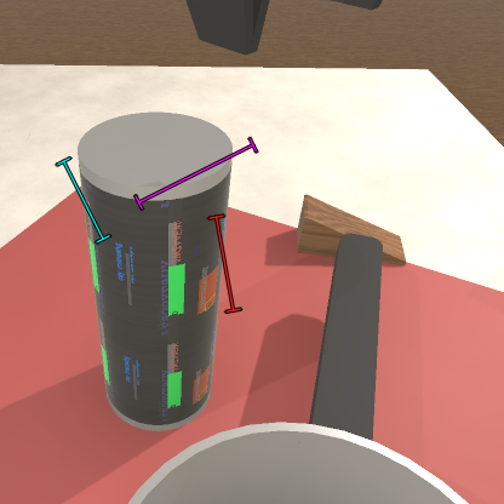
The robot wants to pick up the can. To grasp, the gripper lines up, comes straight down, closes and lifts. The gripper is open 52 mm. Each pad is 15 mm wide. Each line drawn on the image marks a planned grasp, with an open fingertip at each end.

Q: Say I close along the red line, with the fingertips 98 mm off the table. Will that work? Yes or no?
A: No
